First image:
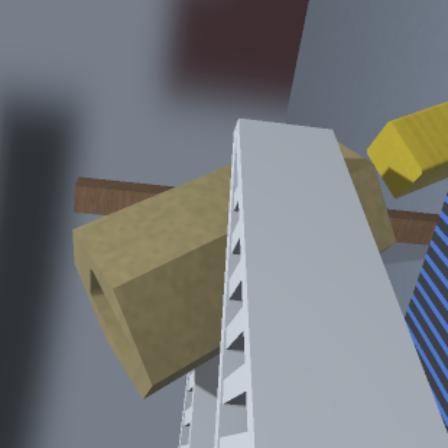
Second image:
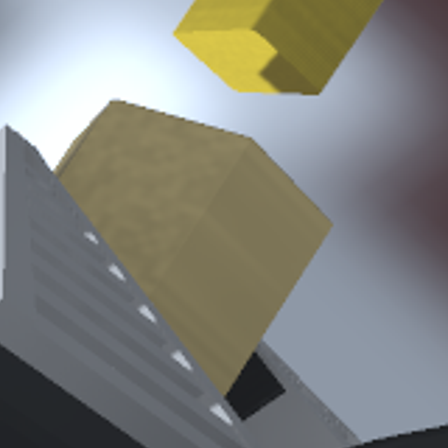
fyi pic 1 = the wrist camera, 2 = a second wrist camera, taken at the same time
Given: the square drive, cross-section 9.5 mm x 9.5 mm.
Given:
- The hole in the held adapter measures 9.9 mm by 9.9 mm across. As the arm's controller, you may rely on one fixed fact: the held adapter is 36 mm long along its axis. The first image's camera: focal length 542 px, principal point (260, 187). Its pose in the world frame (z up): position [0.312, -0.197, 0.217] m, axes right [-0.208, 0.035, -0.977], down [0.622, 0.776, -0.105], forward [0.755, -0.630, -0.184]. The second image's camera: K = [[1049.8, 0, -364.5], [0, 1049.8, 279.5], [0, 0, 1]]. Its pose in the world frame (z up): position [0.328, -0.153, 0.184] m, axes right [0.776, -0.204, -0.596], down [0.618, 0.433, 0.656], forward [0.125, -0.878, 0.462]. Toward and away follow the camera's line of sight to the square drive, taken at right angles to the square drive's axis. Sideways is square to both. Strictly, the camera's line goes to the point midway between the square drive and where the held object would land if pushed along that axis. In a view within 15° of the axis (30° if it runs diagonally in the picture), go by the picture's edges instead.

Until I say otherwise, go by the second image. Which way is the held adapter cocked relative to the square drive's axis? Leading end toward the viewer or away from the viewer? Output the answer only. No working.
away
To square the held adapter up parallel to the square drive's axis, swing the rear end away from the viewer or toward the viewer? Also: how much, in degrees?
7° away
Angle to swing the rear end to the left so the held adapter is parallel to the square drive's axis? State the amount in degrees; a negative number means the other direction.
1
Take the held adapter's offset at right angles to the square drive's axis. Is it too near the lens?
Yes
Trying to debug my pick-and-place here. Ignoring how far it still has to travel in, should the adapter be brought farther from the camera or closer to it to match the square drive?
Farther
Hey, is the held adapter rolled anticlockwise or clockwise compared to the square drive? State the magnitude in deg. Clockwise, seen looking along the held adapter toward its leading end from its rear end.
0°
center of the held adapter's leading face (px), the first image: (340, 200)
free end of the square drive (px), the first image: (392, 161)
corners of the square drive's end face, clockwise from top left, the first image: (389, 119), (423, 172), (395, 200), (365, 151)
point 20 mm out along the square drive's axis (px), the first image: (281, 202)
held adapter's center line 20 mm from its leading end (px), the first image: (224, 258)
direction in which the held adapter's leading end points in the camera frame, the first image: [0.81, -0.37, 0.46]
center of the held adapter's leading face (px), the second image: (194, 176)
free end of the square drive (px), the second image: (244, 62)
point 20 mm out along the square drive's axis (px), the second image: (114, 255)
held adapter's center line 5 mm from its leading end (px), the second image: (163, 224)
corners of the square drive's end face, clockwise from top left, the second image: (169, 32), (254, 29), (324, 95), (235, 92)
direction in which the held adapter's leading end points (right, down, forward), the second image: [0.57, -0.82, 0.08]
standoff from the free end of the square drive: 11.4 mm
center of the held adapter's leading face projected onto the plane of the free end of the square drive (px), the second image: (270, 63)
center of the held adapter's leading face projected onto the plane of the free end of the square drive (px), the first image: (402, 176)
